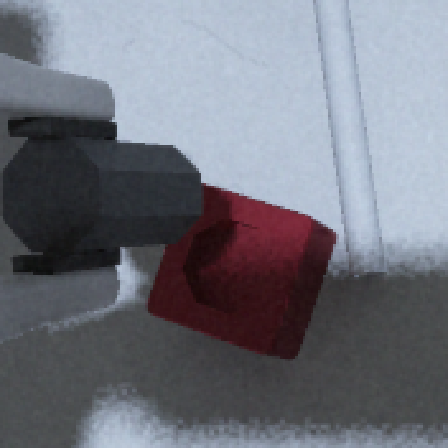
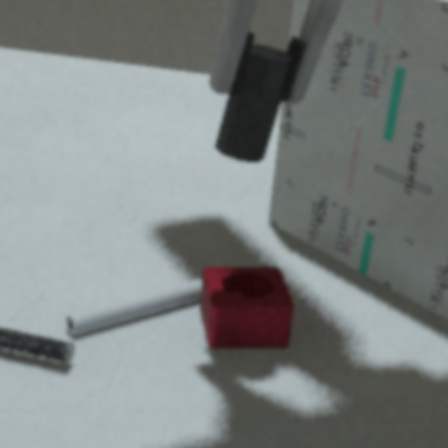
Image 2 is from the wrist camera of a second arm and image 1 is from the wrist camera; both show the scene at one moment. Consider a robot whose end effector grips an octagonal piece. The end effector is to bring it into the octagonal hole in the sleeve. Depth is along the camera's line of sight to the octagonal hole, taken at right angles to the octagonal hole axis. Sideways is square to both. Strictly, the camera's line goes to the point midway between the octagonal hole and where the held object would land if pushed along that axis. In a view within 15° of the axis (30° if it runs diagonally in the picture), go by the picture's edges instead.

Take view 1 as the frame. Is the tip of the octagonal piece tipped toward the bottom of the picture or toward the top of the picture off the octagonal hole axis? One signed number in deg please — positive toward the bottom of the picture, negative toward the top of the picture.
-11

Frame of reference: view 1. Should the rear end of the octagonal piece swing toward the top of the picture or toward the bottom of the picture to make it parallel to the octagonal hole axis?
Up

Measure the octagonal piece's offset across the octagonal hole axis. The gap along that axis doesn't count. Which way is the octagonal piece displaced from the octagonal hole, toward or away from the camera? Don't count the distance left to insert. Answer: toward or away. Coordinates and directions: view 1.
toward

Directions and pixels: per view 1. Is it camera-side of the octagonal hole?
Yes.

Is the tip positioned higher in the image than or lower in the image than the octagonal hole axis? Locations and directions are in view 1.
Higher

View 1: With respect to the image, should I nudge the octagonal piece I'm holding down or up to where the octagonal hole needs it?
down

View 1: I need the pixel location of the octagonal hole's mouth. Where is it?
[227, 265]

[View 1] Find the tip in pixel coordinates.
[157, 195]

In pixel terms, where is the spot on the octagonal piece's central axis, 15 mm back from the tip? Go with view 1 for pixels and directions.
[102, 194]

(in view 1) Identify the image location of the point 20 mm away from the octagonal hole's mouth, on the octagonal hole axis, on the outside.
[180, 247]

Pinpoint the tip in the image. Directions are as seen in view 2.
[239, 152]

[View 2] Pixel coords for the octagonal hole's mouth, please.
[247, 285]

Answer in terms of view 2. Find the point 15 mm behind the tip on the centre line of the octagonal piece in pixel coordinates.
[255, 98]

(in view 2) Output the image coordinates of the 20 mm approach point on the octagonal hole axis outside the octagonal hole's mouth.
[254, 222]

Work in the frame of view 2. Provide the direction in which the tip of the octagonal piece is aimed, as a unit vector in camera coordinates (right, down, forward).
[-0.22, 0.82, 0.53]

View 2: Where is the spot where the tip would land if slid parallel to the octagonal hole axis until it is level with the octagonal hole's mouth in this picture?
[227, 280]

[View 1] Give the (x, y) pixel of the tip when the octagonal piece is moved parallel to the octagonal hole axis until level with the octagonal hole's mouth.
[254, 239]
